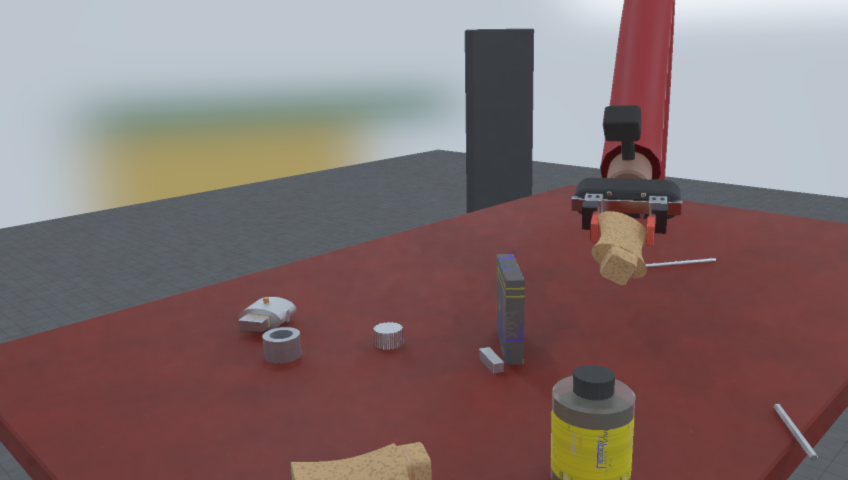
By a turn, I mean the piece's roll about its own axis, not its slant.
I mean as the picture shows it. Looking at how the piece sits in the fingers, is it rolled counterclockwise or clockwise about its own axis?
clockwise
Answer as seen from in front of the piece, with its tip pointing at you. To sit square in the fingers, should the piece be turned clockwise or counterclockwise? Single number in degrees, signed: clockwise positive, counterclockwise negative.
-26
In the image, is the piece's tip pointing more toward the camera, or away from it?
toward
